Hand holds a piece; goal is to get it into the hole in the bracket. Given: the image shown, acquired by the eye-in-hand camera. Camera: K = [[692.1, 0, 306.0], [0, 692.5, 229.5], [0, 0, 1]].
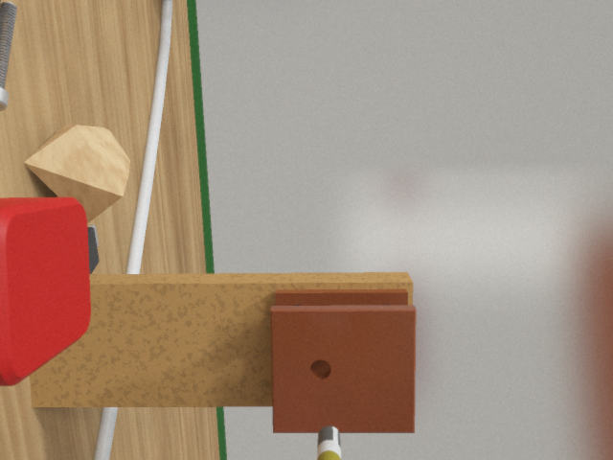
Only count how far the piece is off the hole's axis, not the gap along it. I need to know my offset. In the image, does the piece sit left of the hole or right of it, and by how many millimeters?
Right of it, 1.8 mm
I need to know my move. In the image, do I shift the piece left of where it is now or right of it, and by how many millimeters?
Left of it, 1.8 mm
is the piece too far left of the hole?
no
